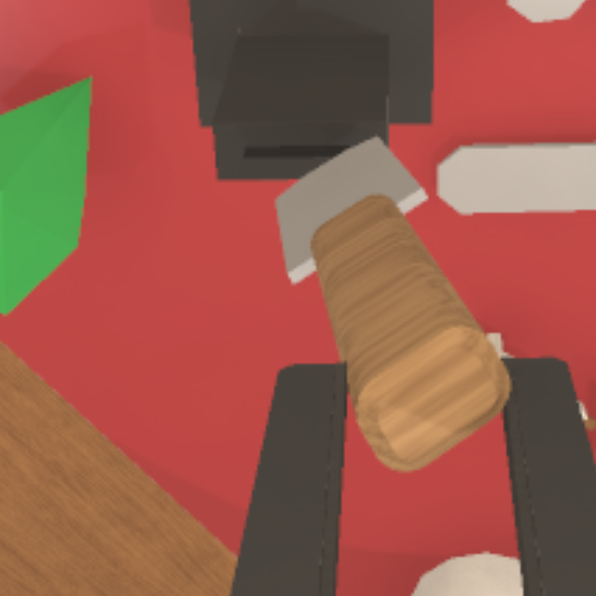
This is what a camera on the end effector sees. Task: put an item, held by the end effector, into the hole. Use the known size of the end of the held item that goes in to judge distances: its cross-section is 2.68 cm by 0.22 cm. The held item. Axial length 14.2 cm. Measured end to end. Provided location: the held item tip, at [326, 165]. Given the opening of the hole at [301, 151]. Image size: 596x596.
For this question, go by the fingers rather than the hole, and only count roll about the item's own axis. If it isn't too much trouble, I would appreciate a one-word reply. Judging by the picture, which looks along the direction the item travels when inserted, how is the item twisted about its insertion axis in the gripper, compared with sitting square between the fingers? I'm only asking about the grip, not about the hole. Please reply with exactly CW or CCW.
CCW

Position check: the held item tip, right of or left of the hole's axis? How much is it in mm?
Right, 6.1 mm

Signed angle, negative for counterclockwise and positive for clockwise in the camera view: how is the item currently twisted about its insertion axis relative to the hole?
-28.4°

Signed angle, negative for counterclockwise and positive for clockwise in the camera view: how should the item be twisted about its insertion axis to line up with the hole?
28.4°

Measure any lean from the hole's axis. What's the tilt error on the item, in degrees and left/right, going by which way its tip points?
5.2° left

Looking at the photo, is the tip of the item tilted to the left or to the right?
To the left.

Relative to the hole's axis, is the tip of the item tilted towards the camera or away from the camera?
Away

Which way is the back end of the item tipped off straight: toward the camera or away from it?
The back end is tipped toward the camera.
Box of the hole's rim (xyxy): [242, 145, 360, 158]
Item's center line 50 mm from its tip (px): [348, 212]
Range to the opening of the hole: 26.1 cm
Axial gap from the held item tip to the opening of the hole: 6.0 mm
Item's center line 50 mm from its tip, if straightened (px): [310, 315]
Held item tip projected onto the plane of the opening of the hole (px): [327, 150]
